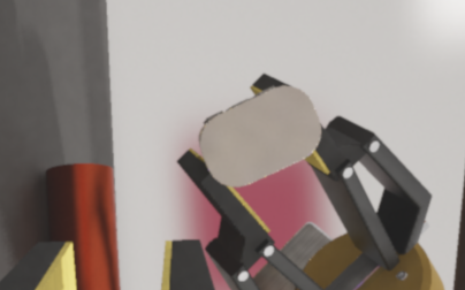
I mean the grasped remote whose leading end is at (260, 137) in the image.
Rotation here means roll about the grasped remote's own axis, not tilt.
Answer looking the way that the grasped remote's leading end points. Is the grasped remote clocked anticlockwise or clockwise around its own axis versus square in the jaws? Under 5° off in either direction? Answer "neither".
Anticlockwise

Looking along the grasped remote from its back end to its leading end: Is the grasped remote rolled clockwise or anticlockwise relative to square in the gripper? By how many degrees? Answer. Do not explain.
Anticlockwise, 20.2°
